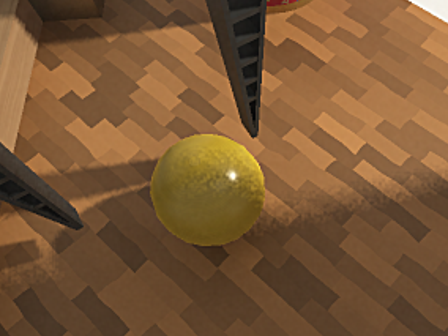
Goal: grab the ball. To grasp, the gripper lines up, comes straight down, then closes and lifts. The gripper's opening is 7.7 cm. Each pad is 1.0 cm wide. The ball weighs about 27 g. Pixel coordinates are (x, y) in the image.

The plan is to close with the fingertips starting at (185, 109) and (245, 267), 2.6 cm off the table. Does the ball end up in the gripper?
Yes.
